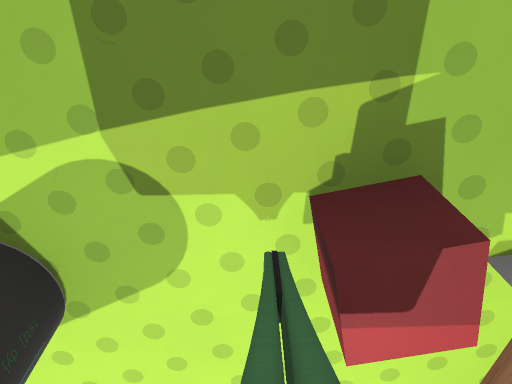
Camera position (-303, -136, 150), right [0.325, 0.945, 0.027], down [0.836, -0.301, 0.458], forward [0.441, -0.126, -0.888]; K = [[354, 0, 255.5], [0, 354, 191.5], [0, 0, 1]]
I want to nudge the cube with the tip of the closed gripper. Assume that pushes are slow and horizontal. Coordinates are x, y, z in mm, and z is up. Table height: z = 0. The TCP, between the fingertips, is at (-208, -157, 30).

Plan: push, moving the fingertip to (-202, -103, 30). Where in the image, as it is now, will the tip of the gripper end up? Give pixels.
(400, 239)

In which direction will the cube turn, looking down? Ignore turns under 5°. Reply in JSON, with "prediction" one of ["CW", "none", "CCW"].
{"prediction": "CW"}

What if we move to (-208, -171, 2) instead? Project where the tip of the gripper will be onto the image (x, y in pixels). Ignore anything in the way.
(242, 237)

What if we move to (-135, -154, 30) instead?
(320, 368)
